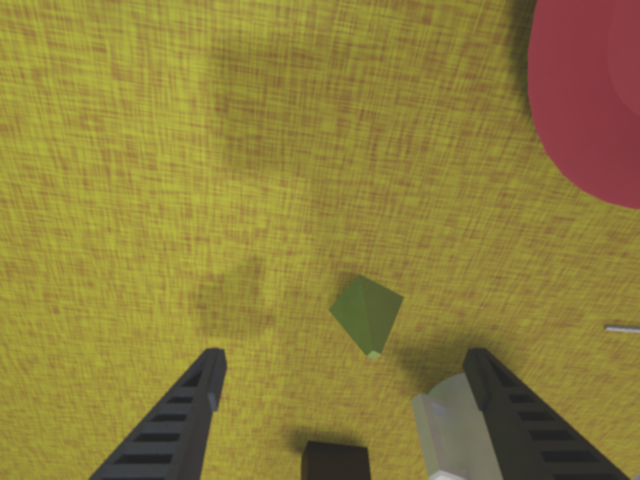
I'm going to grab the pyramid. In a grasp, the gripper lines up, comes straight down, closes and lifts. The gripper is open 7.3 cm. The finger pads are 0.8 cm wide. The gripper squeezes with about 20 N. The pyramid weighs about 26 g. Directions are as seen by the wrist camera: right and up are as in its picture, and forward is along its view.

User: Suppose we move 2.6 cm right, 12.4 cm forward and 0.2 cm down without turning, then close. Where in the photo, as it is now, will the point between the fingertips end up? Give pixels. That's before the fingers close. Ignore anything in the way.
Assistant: (375, 300)

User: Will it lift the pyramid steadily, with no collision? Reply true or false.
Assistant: false
